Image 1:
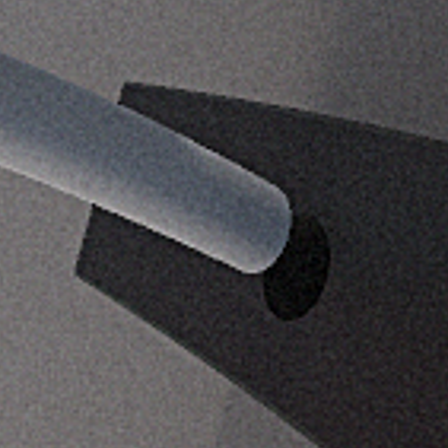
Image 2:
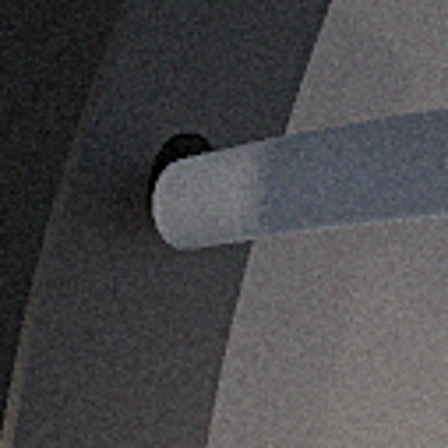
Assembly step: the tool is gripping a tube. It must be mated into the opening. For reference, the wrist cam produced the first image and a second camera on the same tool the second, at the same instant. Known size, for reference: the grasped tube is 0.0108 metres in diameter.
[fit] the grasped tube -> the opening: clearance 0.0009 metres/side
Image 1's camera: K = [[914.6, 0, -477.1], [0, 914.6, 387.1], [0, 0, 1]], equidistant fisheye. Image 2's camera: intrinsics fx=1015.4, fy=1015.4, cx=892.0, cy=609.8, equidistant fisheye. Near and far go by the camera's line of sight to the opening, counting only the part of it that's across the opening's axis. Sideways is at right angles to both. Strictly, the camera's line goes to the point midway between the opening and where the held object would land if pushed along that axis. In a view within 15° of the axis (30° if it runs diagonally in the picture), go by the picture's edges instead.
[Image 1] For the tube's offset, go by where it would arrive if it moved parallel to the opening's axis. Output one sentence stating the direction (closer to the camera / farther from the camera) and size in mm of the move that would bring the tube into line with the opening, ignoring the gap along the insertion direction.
Move it 3.6 mm closer to the camera.
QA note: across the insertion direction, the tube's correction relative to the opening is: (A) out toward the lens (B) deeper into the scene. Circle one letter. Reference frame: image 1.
A
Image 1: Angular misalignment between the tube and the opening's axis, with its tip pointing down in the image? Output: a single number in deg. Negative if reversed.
4
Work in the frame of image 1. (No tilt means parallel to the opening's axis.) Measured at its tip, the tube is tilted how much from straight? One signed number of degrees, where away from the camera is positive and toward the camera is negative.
+5°
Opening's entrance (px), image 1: (295, 267)
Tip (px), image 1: (258, 228)
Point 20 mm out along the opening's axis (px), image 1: (168, 220)
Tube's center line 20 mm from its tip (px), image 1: (139, 169)
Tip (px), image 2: (186, 203)
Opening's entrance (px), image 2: (185, 182)
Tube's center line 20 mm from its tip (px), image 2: (303, 182)
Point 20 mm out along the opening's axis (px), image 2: (300, 179)
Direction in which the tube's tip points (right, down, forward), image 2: [-0.98, -0.10, 0.17]
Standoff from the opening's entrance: 4.6 mm
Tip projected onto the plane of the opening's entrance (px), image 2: (163, 204)
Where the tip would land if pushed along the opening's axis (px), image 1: (284, 238)
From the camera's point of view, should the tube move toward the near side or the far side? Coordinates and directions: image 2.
Toward the far side.
